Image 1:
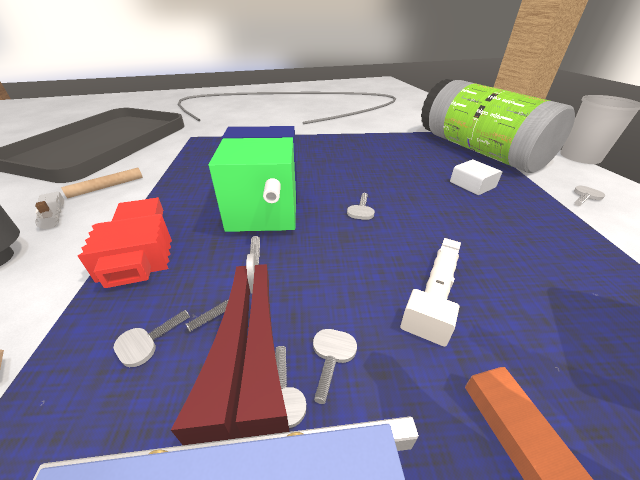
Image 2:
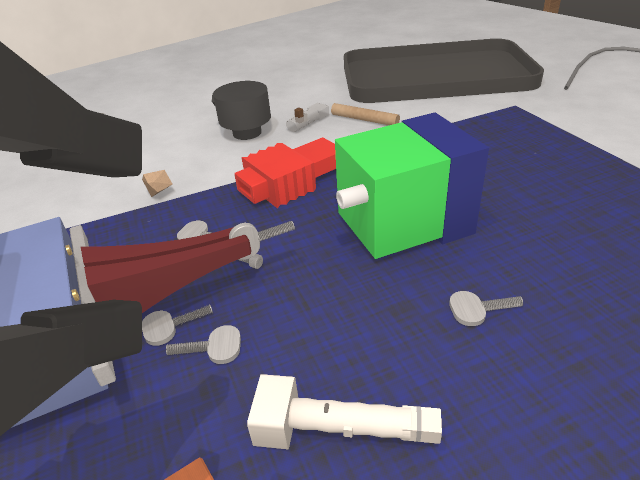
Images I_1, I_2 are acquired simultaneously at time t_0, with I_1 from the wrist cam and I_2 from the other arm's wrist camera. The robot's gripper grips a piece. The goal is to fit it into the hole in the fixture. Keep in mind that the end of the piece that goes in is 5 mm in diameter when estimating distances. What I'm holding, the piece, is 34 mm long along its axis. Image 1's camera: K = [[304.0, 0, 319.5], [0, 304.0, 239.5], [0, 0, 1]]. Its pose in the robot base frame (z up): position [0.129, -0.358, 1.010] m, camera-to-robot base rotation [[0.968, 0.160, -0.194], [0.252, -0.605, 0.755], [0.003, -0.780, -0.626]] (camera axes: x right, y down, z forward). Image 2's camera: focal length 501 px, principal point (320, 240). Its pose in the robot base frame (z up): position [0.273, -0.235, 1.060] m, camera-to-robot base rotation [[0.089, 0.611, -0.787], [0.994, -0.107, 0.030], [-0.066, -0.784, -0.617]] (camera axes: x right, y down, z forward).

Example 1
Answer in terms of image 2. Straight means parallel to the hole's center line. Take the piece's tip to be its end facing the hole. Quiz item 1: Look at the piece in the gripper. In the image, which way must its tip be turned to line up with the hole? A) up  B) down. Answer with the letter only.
B

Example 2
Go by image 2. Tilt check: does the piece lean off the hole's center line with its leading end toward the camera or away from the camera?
away

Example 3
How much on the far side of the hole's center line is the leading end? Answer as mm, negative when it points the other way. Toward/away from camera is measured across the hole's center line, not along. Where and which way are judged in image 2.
13.8

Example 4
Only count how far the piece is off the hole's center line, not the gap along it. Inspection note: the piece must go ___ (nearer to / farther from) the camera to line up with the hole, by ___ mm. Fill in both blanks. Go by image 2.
Nearer to, 13.8 mm
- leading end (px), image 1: (255, 239)
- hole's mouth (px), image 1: (271, 196)
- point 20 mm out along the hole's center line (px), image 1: (268, 215)
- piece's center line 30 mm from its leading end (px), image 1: (252, 278)
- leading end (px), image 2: (292, 225)
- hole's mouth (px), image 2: (339, 200)
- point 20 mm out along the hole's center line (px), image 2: (302, 210)
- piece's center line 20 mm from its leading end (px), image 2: (256, 237)
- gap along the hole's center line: 23.9 mm
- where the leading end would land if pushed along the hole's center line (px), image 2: (334, 212)
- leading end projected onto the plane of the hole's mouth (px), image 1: (260, 214)

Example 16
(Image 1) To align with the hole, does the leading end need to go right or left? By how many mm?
right, 4.4 mm

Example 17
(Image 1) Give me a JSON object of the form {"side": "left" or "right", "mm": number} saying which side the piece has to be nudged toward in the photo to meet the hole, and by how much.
{"side": "right", "mm": 4.4}
